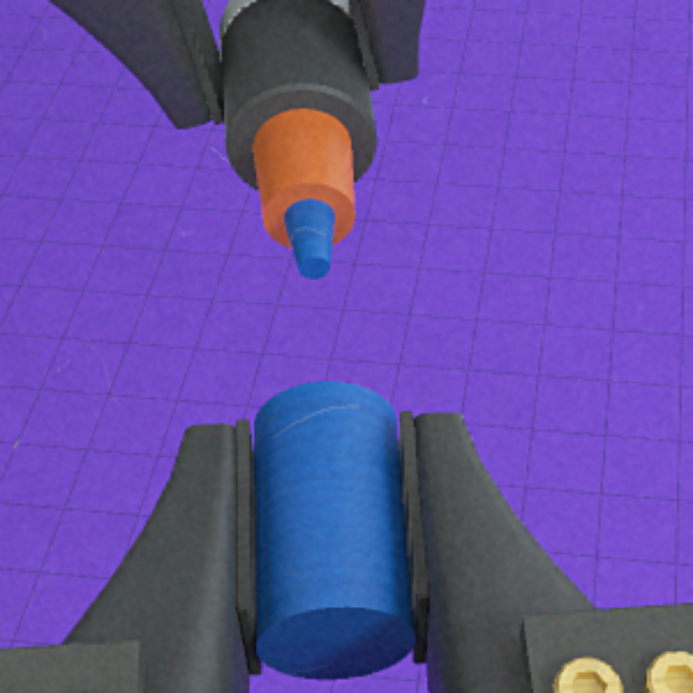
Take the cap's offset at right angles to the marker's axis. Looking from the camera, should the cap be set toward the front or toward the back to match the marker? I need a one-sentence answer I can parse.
It should be set toward the front.
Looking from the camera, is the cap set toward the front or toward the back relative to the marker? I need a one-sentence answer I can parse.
It is set toward the back.
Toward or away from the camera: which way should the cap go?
Toward the camera
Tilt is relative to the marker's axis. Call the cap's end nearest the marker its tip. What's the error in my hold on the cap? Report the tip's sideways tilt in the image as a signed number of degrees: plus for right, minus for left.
2°
